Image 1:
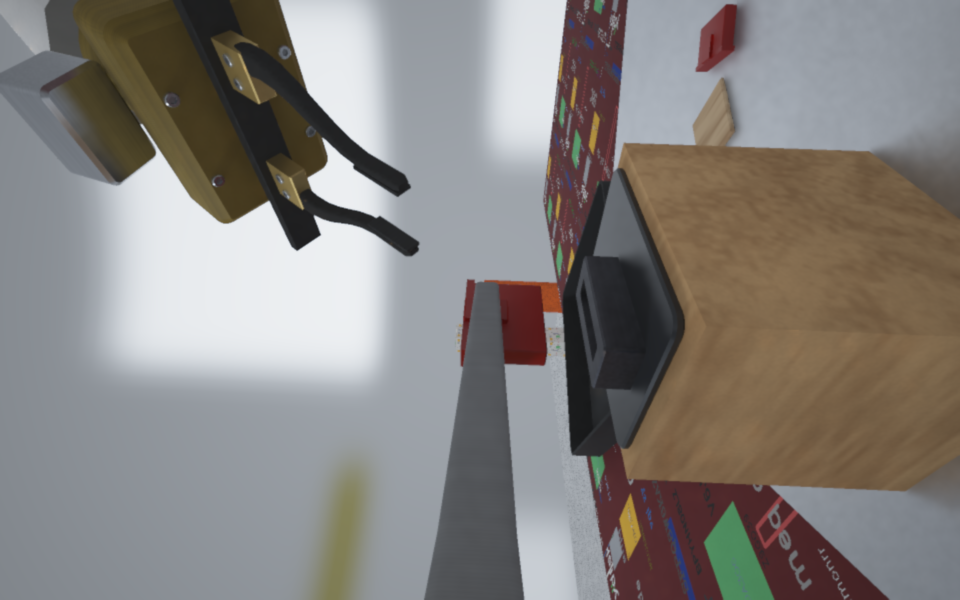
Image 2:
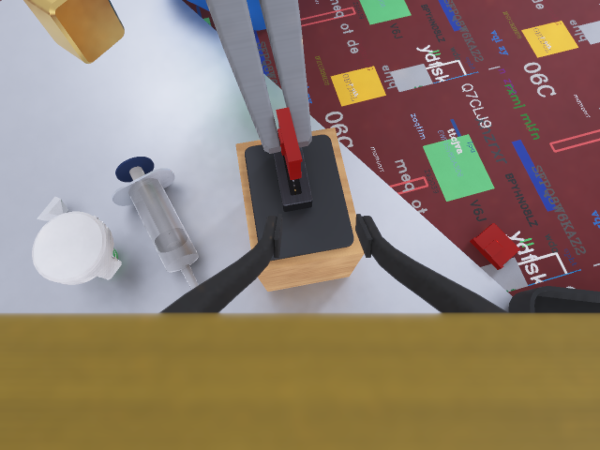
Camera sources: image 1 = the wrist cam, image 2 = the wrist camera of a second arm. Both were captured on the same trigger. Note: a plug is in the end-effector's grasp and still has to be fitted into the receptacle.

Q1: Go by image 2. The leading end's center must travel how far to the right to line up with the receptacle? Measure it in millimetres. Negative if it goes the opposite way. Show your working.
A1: Leading end at (290, 156), receptacle at (291, 172)
Gap along the axis ≈ 11.0 mm
Pushed straight in, it lands at (291, 167)
Its miss has a component of 0.5 px to the left
Scale that way ≈ 2.11 px/mm
Offset = 0.5 / 2.11 = 0.2 mm
Answer: 0.2
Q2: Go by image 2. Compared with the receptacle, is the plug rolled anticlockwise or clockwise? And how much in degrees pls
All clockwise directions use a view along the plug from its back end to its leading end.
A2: Anticlockwise, 2°
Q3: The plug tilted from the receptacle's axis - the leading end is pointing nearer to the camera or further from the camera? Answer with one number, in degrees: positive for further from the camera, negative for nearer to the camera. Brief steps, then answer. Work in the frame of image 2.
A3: If it were straight, the plug would be seen about 28° from end-on
It's seen about 28° from end-on
Its back end leans 28 - 28 = 0°
Answer: 0
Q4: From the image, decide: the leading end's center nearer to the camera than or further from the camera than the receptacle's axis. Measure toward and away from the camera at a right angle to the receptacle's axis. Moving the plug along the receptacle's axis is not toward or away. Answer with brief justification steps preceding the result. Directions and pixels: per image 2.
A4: Image 2: leading end at (290, 156), receptacle at (291, 172)
Image 1: leading end at (543, 323), receptacle at (587, 317)
Let g be the gap along the axis, d the offset away from image 2's camera, and s the offset to the right in image 2
s ≈ -0.2 mm
In image 2 it looks 6.9 mm out along the axis: 0.44 g + 0.9 d = 6.9
In image 1 it looks 10.3 mm out along the axis: 0.98 g - 0.14 d + 0.17 s = 10.3
Solving: g = 10.9 mm, d = 2.3 mm
Answer: Further
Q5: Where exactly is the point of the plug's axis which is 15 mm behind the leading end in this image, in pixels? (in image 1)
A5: (479, 320)
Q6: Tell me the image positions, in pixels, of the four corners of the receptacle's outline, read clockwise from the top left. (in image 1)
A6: (583, 277), (597, 347), (592, 363), (580, 293)
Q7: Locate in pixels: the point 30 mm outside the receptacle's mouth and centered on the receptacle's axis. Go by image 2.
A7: (289, 138)
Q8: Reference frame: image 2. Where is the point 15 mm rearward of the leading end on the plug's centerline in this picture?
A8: (289, 139)
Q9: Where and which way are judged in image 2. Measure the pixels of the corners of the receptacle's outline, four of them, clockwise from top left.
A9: (282, 151), (293, 149), (302, 193), (290, 195)
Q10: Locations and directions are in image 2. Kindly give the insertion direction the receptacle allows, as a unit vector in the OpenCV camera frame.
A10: [0.01, 0.31, 0.95]
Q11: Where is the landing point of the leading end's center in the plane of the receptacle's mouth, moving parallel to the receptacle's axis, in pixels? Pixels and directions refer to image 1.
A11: (589, 324)
